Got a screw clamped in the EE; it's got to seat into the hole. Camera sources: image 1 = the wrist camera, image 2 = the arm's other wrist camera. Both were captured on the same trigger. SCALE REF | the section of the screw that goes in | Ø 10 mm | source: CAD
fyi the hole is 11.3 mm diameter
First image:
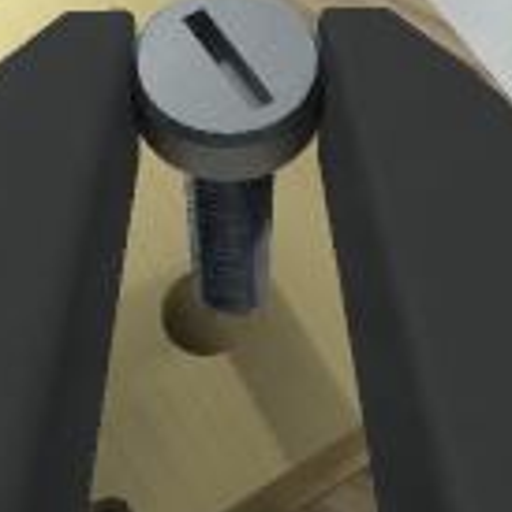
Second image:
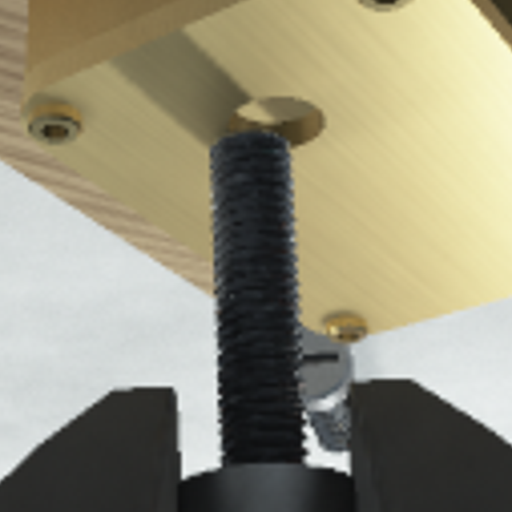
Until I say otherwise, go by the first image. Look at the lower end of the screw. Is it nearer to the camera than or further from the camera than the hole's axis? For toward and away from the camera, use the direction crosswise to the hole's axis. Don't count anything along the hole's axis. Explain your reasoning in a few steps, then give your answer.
The first image: tip at (231, 281), hole at (205, 312)
The second image: tip at (250, 146), hole at (276, 124)
Let g be the gap along the axis, d the offset away from the first image's camera, and s the offset to the right in the first image
s ≈ 3.3 mm
In the first image it looks 3.6 mm out along the axis: 0.34 g + 0.94 d - 0.03 s = 3.6
In the second image it looks 2.5 mm out along the axis: 0.84 g + 0.55 d = 2.5
Solving: g = 0.5 mm, d = 3.7 mm
So: further
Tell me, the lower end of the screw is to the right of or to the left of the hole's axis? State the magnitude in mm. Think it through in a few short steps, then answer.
Tip at (231, 281), hole at (205, 312)
Gap along the axis ≈ 0.6 mm
Pushed straight in, it lands at (231, 283)
Its miss has a component of 26.2 px to the right
Scale that way ≈ 8.03 px/mm
Offset = 26.2 / 8.03 = 3.3 mm
So: right, 3.3 mm
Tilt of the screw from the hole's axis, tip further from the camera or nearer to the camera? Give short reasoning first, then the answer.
If it were straight, the screw would be seen about 21° from end-on
It's seen about 26° from end-on
Its back end leans 26 - 21 = 5° further from the camera, so its tip points nearer to the camera
So: nearer
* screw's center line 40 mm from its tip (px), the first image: (228, 102)
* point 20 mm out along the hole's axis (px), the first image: (202, 250)
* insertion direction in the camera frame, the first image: [0.01, 0.50, 0.86]
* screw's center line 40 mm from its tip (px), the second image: (265, 480)
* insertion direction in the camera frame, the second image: [0.00, -0.86, 0.50]
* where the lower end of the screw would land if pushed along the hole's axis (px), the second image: (250, 142)
